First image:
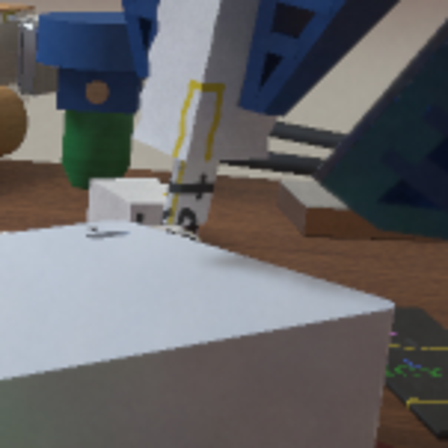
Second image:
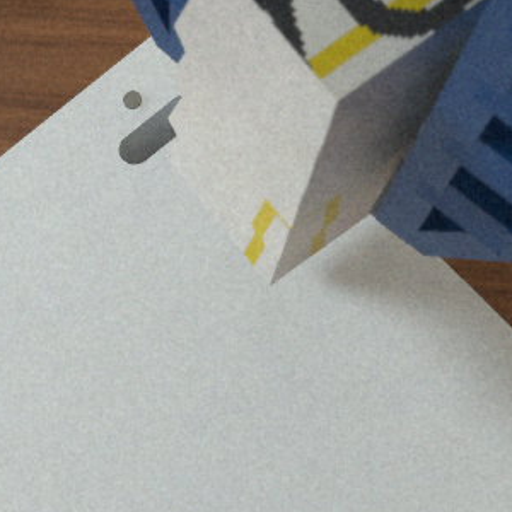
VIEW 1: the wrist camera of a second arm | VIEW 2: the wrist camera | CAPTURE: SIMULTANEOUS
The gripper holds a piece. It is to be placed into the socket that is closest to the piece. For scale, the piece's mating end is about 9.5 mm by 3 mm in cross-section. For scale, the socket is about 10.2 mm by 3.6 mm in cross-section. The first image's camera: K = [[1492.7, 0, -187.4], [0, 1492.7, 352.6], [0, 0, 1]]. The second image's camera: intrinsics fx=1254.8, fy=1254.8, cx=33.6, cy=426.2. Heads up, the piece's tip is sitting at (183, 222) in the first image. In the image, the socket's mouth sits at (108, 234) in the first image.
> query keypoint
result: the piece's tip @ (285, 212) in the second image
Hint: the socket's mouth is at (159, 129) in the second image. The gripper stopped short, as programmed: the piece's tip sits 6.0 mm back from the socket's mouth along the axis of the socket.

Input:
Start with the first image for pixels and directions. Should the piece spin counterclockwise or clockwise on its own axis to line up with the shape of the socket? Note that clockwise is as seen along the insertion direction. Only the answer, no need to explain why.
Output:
Counterclockwise
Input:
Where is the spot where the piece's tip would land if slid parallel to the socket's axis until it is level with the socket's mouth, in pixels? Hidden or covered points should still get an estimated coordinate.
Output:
(180, 254)
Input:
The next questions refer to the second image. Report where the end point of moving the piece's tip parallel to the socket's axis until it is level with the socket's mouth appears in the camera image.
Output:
(285, 236)
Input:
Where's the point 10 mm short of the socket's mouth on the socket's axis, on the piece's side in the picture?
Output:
(151, 81)
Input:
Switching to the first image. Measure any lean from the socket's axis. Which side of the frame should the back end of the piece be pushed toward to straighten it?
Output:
Left
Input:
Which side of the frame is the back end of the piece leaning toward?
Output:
Right
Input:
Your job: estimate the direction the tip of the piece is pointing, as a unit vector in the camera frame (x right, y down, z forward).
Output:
[-0.11, 0.91, 0.39]
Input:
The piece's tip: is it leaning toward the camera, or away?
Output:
away
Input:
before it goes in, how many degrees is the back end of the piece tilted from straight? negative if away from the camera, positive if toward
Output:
+4°
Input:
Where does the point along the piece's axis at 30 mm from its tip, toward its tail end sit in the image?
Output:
(219, 57)
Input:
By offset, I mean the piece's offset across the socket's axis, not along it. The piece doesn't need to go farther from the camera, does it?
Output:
Yes, it does.
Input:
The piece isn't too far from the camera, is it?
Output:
No, it isn't.
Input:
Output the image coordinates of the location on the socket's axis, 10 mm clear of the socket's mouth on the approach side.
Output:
(112, 183)
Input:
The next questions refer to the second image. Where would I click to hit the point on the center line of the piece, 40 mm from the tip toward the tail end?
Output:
(358, 2)
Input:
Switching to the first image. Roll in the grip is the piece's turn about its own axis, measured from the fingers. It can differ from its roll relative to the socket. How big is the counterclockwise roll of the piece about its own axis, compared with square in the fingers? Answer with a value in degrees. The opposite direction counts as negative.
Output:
-13
